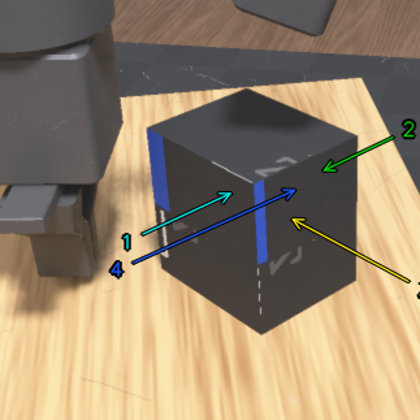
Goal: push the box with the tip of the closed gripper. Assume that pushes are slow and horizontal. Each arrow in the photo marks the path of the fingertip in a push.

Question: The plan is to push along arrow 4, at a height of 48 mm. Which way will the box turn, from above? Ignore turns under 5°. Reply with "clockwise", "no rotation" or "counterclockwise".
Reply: counterclockwise
